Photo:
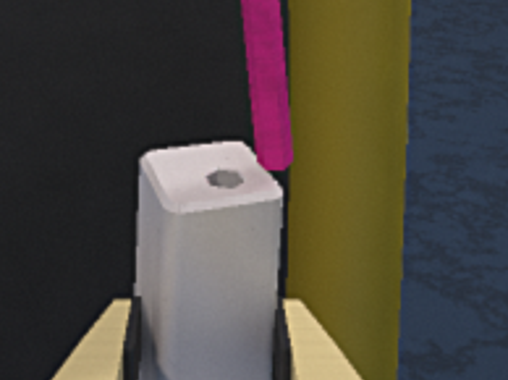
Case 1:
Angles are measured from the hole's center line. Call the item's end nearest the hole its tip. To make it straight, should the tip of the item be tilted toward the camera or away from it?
The tip should be tilted 2.9° toward the camera.
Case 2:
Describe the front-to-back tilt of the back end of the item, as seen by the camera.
Leaning toward the camera
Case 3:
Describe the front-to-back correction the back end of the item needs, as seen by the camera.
Leaning away from the camera
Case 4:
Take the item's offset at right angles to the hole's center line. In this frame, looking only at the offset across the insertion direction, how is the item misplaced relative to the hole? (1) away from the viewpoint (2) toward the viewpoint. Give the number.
1
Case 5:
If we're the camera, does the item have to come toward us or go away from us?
toward us
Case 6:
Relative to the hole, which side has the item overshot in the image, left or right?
Right
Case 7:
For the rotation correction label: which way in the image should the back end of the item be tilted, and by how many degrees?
Right, 8.2°
